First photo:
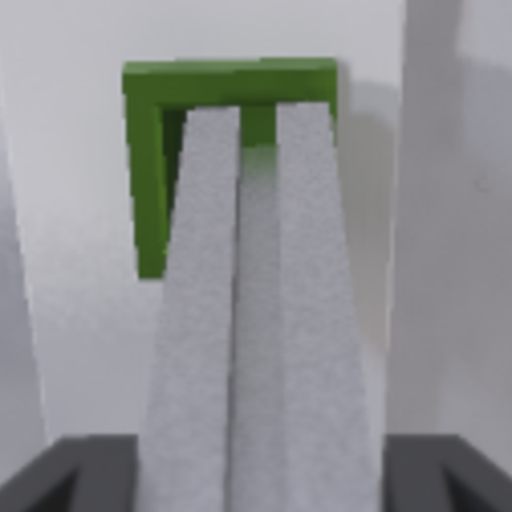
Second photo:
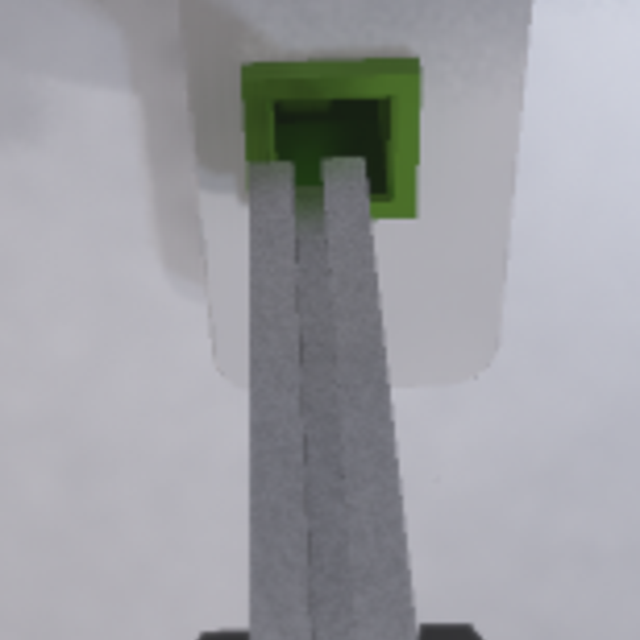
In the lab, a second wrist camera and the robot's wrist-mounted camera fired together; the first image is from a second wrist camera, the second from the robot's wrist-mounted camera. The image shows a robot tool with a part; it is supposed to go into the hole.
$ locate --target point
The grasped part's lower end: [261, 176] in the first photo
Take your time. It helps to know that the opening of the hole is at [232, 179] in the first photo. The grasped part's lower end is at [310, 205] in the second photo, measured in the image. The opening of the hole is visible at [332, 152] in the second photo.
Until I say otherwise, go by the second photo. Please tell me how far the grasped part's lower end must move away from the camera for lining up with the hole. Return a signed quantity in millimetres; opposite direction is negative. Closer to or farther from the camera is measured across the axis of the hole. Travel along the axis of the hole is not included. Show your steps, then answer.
The second photo: leading end at [310, 205], hole at [332, 152]
The first photo: leading end at [261, 176], hole at [232, 179]
Let g be the gap along the axis, d the offset away from the second photo's camera, and s the offset to the right in the second photo
s ≈ -3.6 mm
In the second photo it looks 6.9 mm out along the axis: 0.56 g + 0.83 d + 0.01 s = 6.9
In the first photo it looks -0.5 mm out along the axis: 0.34 g - 0.94 d + 0.11 s = -0.5
Solving: g = 8.0 mm, d = 3.0 mm
Answer: -3.0
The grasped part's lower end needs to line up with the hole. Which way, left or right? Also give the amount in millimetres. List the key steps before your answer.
Leading end at [310, 205], hole at [332, 152]
Gap along the axis ≈ 8.0 mm
Pushed straight in, it lands at [308, 171]
Its miss has a component of 25.7 px left
Scale that way ≈ 7.24 px/mm
Offset = 25.7 / 7.24 = 3.5 mm
Answer: right, 3.5 mm
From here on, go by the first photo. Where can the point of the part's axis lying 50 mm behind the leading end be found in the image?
[261, 399]
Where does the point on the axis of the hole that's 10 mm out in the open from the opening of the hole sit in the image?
[230, 212]
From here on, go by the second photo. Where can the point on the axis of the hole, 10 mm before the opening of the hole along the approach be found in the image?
[336, 195]
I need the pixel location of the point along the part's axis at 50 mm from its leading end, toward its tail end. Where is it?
[325, 482]
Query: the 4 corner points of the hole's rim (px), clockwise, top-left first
[272, 105], [390, 101], [389, 196], [277, 200]
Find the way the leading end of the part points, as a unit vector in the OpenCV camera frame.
[-0.04, -0.67, 0.74]
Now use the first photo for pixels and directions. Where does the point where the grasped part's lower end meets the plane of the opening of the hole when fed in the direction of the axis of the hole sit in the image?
[261, 152]
